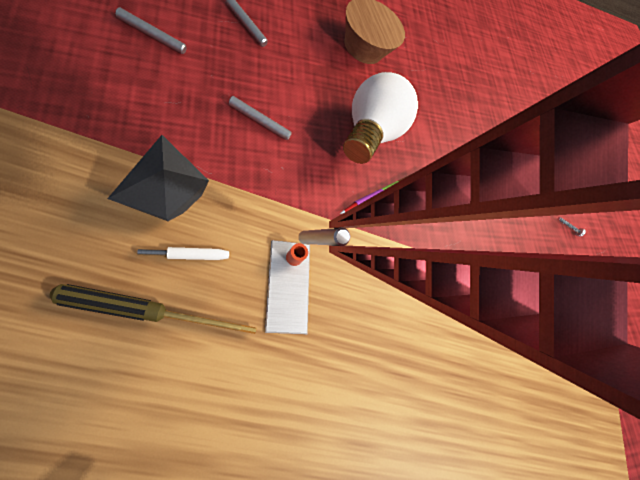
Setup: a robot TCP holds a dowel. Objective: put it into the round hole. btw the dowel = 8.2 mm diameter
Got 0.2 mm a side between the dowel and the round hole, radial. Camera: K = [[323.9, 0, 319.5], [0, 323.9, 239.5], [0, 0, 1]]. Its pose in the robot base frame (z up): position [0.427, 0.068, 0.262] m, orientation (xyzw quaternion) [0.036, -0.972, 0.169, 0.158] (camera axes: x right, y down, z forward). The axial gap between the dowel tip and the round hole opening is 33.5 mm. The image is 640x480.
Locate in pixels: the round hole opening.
(299, 251)
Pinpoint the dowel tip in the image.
(304, 237)
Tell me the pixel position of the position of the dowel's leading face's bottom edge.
(303, 242)
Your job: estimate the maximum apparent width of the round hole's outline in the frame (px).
12 px
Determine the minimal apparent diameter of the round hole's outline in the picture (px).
11 px
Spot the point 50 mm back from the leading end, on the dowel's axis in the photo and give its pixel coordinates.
(337, 236)
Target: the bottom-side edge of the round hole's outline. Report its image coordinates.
(299, 257)
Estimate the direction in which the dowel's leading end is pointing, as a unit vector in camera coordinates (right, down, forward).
[-0.35, 0.00, 0.94]
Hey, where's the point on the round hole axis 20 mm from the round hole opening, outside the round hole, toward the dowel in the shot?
(307, 243)
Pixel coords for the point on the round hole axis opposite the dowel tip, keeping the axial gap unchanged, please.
(314, 236)
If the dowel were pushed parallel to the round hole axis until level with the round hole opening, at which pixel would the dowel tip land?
(290, 252)
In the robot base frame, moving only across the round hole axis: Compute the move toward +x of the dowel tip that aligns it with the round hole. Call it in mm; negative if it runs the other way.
-6
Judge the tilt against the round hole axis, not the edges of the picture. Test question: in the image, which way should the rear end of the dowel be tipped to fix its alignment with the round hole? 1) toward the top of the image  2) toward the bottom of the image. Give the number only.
1
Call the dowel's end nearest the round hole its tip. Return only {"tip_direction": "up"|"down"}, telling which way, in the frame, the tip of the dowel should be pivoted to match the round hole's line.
{"tip_direction": "down"}
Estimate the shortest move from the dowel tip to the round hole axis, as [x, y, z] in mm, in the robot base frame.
[-6.2, -1.5, 0.0]
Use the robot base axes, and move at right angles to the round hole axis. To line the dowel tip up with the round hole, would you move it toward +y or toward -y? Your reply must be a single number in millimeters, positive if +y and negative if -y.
-2
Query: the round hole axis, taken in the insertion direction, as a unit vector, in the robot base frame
[0.00, 0.00, -1.00]
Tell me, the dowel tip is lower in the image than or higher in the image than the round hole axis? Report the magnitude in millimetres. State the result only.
Lower, 1 mm
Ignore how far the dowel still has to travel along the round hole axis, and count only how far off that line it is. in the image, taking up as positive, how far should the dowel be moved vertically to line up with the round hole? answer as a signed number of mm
+1 mm
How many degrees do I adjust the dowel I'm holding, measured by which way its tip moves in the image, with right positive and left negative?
3°
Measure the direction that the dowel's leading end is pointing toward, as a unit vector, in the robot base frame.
[0.06, -0.32, -0.95]
